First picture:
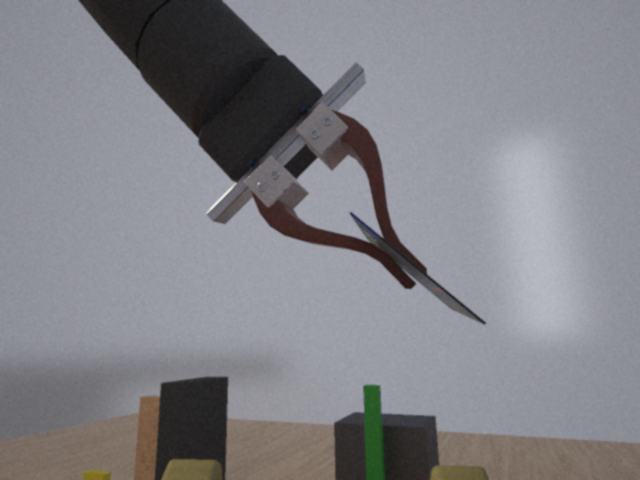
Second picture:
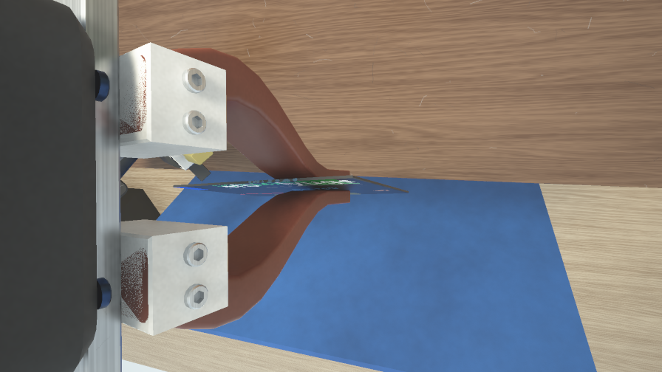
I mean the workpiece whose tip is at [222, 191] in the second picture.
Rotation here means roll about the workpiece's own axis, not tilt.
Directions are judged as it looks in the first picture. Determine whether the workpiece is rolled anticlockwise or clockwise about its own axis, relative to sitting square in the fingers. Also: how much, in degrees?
anticlockwise, 6°
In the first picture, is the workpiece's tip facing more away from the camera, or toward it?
toward
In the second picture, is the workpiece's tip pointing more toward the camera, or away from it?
away
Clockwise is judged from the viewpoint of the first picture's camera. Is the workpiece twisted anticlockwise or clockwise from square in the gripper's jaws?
anticlockwise
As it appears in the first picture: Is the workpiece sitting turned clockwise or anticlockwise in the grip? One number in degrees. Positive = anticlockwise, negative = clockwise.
6
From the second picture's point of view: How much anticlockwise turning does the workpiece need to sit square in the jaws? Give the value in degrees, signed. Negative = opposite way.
6
